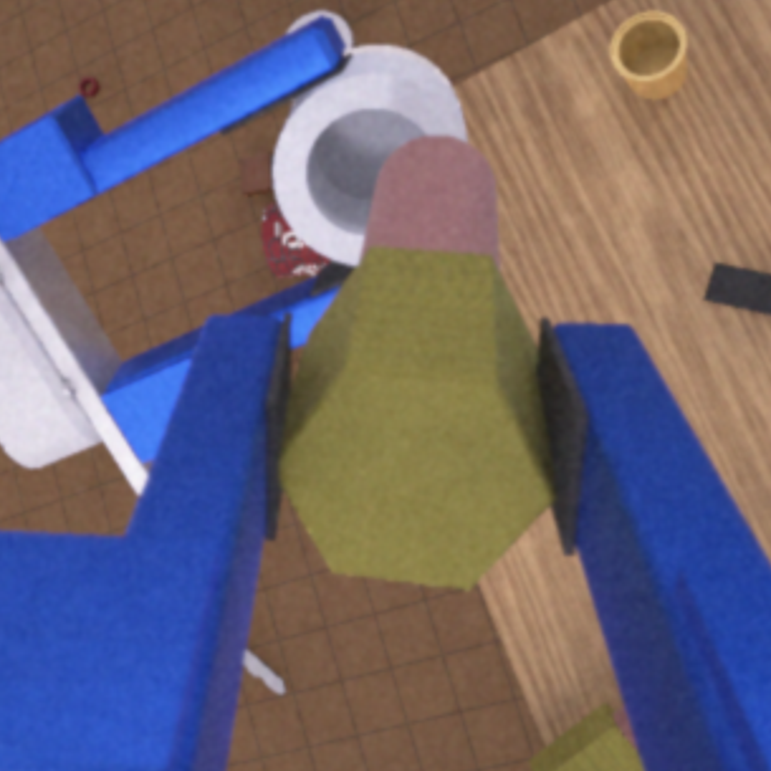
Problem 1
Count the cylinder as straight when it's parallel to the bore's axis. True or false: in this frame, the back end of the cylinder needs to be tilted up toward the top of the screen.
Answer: True
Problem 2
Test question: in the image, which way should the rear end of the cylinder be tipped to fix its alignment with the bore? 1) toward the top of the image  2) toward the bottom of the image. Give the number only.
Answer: 1
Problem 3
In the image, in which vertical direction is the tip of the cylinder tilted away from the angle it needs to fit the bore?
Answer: Up
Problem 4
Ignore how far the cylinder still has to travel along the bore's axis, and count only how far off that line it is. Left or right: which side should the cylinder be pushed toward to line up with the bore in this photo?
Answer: left
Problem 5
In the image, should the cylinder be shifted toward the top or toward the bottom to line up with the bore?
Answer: Toward the bottom
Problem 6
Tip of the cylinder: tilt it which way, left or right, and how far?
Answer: 3° to the left
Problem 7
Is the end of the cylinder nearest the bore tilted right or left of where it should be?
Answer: right
